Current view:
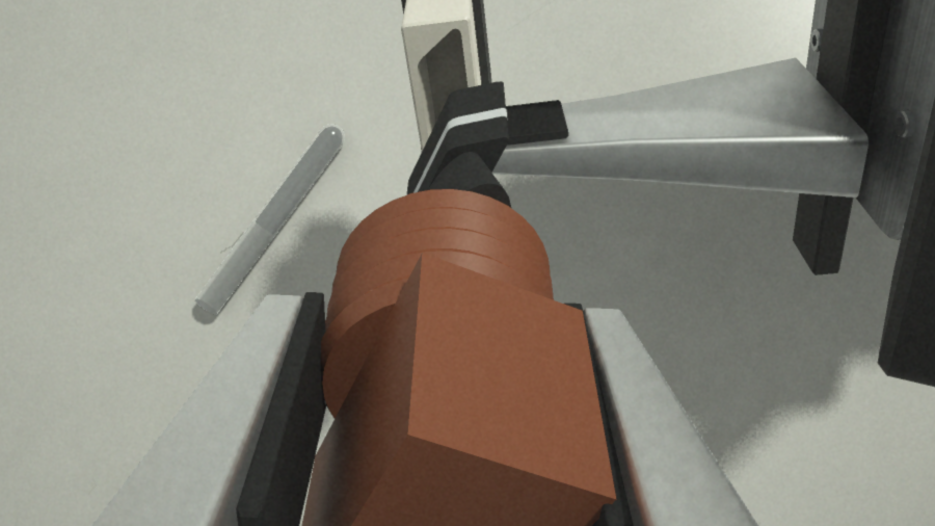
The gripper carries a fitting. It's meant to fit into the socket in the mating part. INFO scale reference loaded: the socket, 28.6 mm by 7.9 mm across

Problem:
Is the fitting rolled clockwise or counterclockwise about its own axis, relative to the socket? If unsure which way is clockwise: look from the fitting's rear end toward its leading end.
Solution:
Clockwise
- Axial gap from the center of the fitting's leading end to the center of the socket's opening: 7.6 mm
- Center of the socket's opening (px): [447, 112]
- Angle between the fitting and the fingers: 6°

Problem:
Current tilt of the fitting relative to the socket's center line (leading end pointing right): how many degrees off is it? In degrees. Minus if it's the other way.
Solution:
0

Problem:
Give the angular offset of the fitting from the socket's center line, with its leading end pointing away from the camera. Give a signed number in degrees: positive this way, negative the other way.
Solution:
0

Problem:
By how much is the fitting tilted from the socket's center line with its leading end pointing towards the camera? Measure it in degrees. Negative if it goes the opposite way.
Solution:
0
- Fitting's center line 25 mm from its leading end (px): [444, 231]
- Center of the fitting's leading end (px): [448, 143]
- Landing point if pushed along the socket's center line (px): [448, 122]

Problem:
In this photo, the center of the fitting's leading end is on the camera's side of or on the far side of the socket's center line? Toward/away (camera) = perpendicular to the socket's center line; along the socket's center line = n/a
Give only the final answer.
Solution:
Far side

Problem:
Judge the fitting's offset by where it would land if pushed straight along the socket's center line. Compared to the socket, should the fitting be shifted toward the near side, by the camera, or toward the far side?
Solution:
Toward the near side, 1.9 mm.
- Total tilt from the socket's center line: 0°
